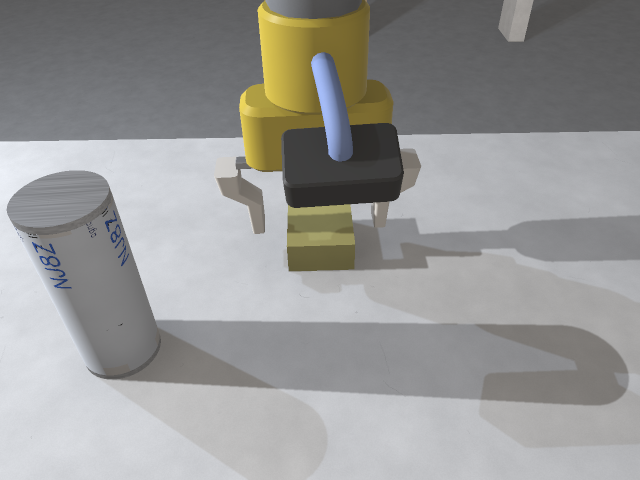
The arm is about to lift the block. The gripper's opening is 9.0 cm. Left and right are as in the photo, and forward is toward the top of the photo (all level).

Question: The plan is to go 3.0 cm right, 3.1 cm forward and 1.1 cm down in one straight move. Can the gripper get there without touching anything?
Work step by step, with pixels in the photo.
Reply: Path of the gripper's tip: (318, 222) to (352, 209)
Height above the table: 2.7 cm to 1.7 cm
After 2.6 cm, a finger hits the block at (287, 217).
Answer: No
